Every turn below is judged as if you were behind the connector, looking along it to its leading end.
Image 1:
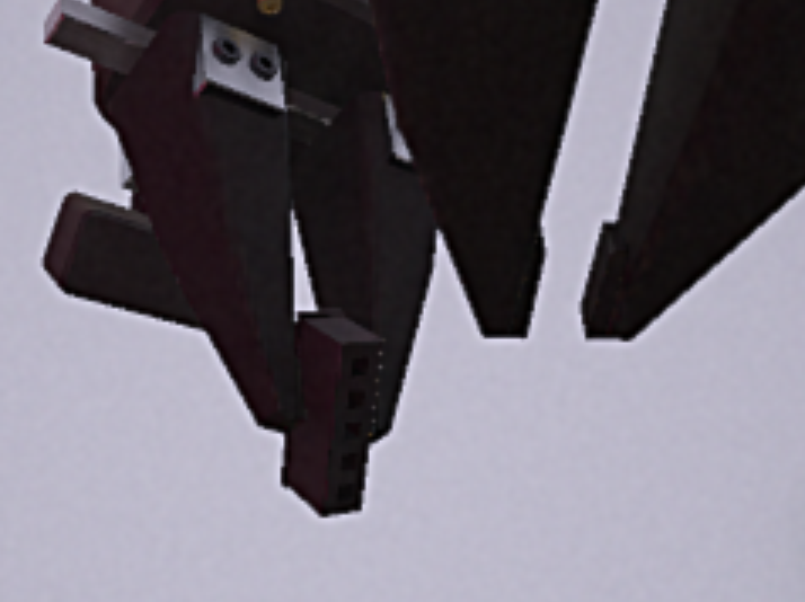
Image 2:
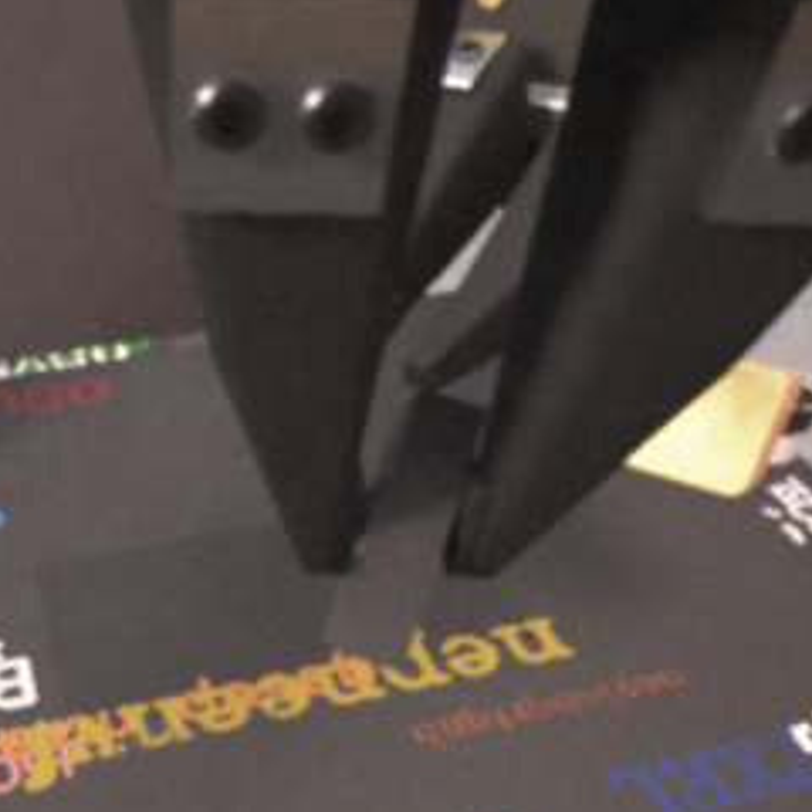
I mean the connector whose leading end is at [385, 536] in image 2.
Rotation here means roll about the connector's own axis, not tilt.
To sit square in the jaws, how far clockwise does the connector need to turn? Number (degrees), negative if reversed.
-16
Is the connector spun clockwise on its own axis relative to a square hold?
yes
